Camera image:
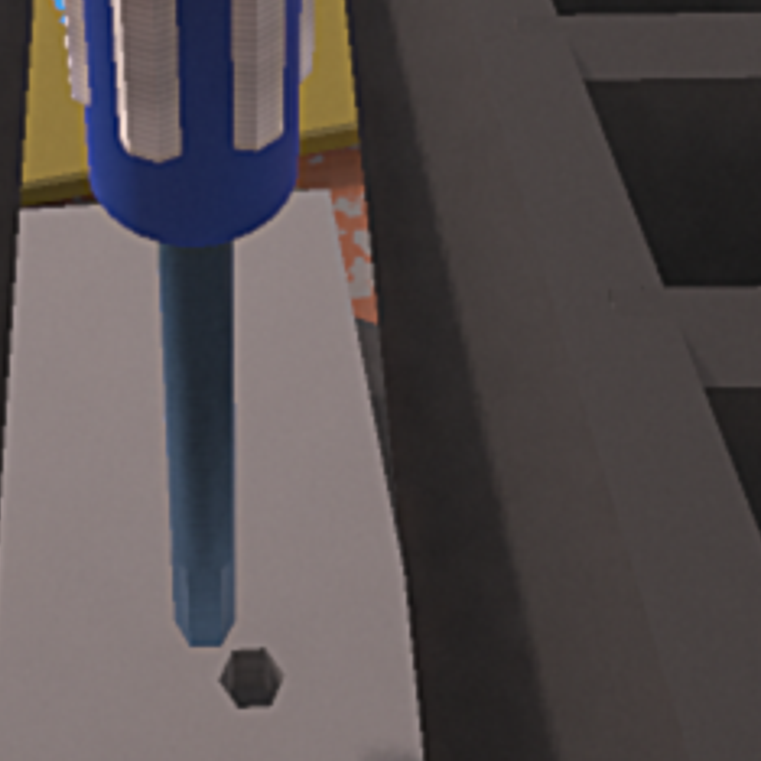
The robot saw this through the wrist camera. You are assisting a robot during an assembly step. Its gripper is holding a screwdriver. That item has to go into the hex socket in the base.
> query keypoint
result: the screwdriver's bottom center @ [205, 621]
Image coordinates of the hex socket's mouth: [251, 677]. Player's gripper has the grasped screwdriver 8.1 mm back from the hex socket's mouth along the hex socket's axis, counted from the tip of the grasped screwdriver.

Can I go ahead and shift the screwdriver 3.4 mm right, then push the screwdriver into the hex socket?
Not yet. Twist the screwdriver 4° counterclockwise, as seen from its top. Then make that move, and slide it straight in.
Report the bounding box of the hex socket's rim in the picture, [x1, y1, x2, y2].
[220, 647, 283, 708]
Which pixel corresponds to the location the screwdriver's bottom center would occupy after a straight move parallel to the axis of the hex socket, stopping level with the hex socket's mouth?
[206, 681]
